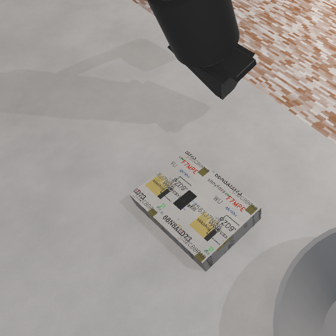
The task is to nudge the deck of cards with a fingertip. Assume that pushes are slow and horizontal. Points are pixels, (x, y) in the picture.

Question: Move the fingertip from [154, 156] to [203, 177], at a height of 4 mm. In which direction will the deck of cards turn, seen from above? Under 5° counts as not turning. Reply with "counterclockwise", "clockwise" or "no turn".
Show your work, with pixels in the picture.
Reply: In the picture, it goes mostly right.
The center of mass is at [195, 206].
The push's line passes above the center of mass.
Pushing right, above the center of mass, turns it clockwise.
Answer: clockwise
